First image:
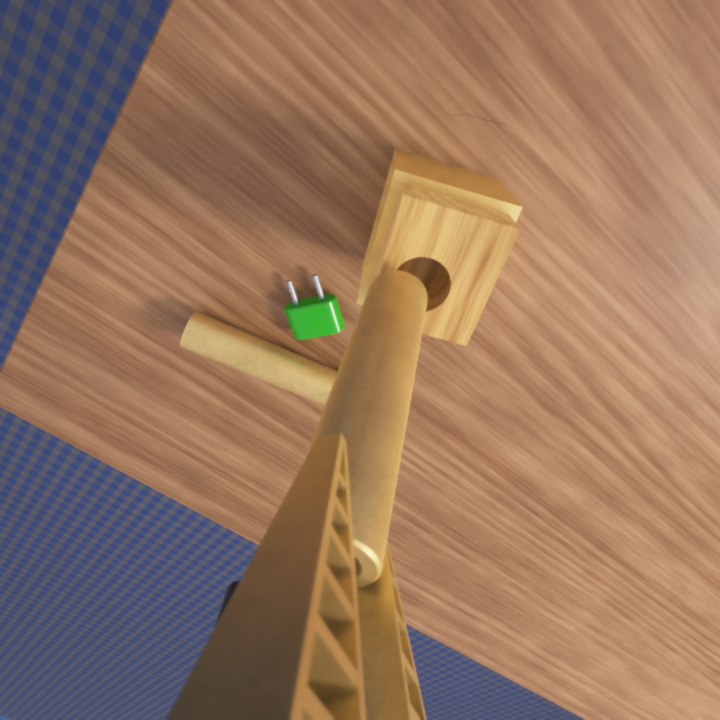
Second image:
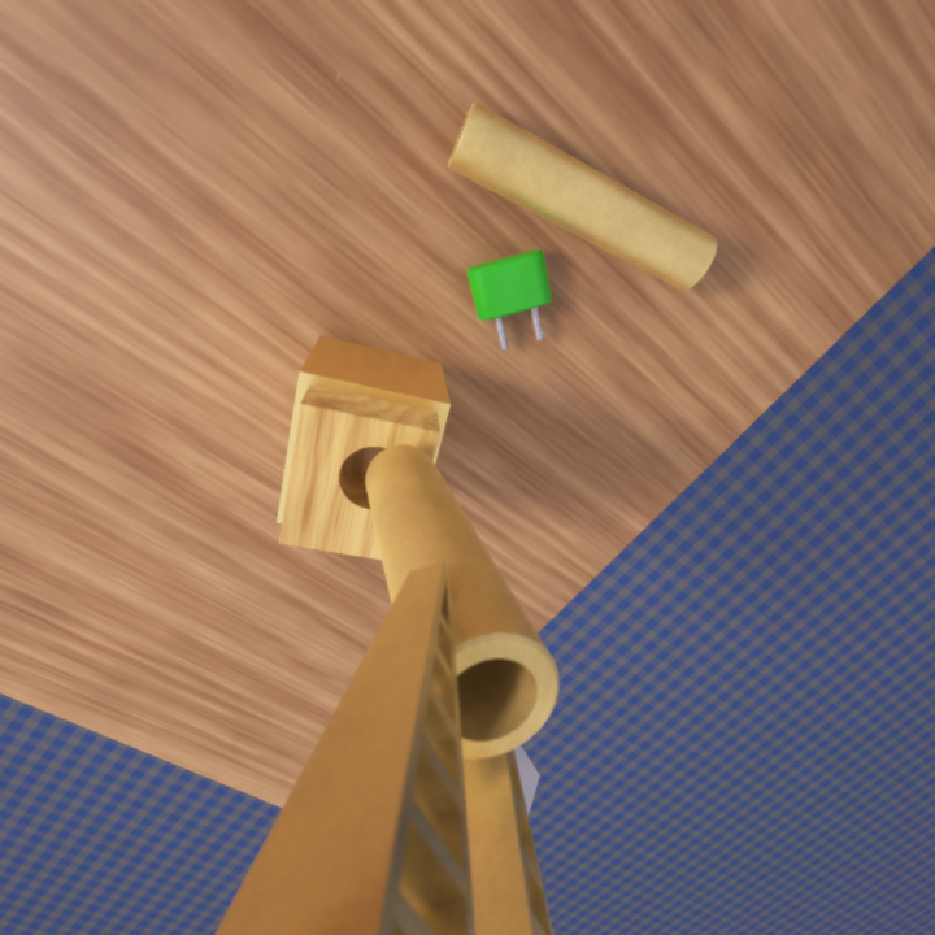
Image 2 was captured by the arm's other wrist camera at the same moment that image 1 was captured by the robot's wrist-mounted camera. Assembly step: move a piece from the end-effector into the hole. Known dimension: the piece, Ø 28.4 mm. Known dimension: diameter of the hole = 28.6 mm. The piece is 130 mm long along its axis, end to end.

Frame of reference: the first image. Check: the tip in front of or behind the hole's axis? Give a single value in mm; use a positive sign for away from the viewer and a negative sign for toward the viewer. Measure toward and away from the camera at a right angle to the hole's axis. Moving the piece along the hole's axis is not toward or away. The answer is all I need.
1.8
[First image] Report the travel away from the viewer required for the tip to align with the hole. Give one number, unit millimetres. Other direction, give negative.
-1.8
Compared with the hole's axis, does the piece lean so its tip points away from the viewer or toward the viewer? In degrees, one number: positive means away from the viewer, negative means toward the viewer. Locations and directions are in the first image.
-5.6
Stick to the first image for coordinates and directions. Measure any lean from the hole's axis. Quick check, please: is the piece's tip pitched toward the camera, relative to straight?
Yes
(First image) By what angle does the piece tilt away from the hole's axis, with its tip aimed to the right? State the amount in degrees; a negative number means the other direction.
8.3
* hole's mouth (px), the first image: (420, 285)
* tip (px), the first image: (397, 297)
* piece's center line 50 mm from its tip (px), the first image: (379, 363)
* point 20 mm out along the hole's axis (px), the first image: (422, 303)
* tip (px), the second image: (401, 479)
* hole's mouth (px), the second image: (374, 478)
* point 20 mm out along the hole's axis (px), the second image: (372, 502)
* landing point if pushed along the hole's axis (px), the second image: (401, 471)
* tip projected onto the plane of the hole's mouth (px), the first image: (397, 290)
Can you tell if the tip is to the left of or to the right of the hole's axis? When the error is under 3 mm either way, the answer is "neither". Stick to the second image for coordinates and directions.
right
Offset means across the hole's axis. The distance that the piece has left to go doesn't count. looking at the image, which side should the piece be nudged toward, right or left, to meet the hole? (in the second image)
left
